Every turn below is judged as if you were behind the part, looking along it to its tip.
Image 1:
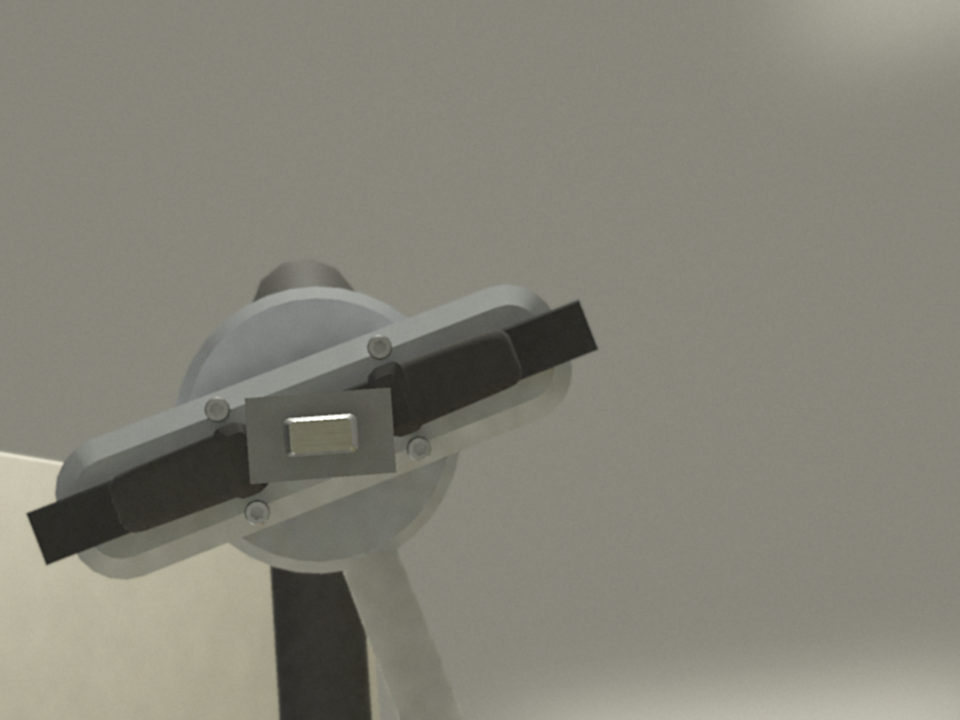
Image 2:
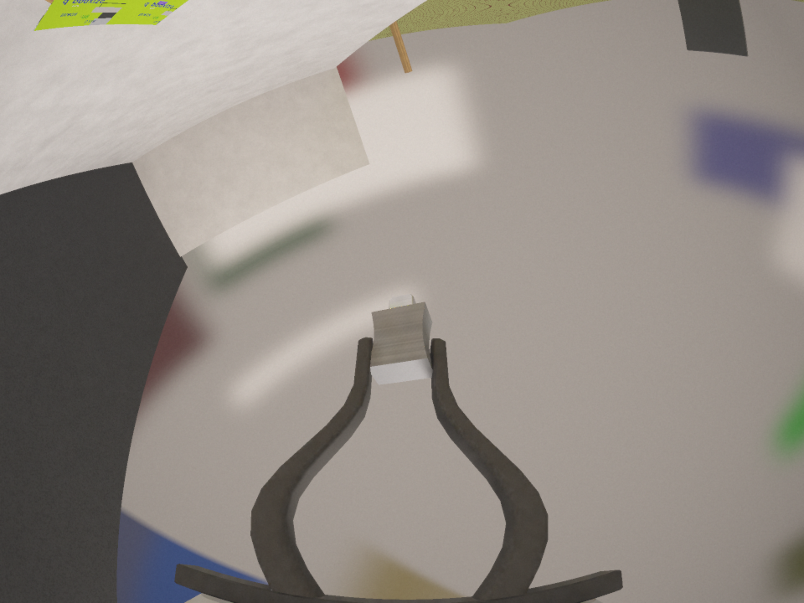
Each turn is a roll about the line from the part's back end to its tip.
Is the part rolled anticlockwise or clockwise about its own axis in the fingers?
Anticlockwise
